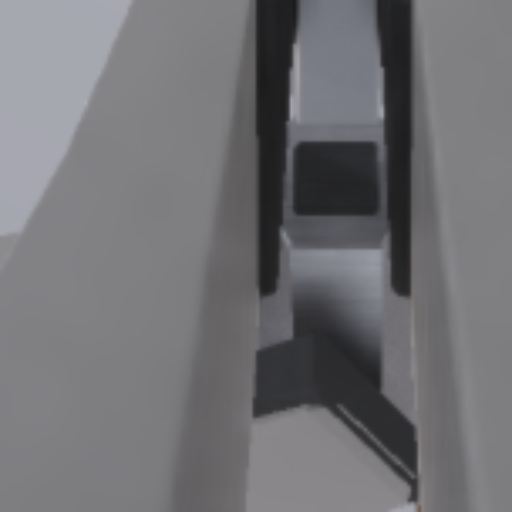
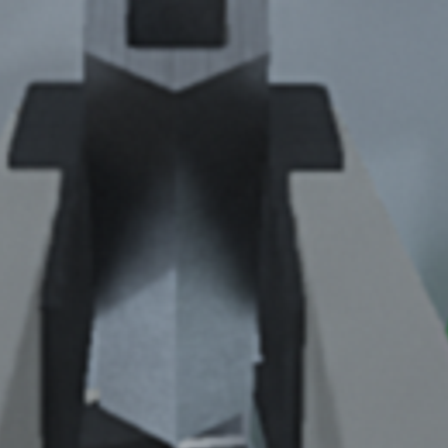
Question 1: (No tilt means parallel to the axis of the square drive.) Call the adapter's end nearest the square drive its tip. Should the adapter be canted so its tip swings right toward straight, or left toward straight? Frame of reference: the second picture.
Right

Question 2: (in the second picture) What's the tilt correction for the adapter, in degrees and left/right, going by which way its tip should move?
10° right

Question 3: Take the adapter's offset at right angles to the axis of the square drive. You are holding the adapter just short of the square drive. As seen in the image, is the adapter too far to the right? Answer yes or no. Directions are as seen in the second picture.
No

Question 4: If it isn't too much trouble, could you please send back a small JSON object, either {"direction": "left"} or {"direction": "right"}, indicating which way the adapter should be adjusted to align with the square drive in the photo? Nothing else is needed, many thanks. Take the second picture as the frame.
{"direction": "right"}
